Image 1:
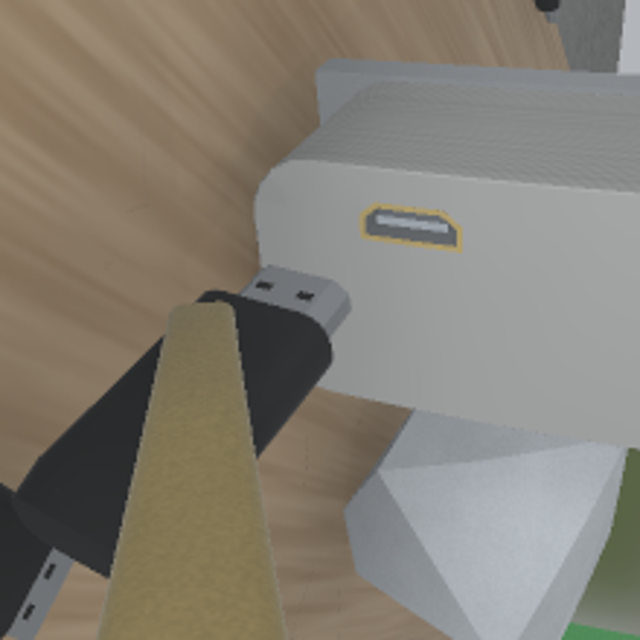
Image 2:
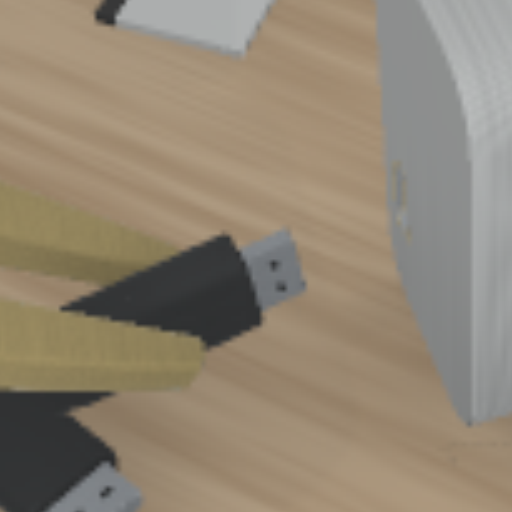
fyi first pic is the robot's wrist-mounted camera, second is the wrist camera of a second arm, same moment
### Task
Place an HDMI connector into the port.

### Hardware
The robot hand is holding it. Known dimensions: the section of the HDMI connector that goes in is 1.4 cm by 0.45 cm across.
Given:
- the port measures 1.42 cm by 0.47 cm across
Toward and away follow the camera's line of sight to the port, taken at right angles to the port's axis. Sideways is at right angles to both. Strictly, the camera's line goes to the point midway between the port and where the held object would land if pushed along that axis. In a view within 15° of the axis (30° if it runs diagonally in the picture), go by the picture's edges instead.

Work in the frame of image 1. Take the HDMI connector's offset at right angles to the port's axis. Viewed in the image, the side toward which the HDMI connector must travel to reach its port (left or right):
Right

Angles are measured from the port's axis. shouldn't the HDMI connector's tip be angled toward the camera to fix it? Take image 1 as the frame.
no

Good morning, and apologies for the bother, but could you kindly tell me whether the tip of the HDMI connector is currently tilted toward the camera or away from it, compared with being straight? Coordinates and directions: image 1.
Toward

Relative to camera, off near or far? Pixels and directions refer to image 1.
Far

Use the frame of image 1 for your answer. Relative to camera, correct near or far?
Near
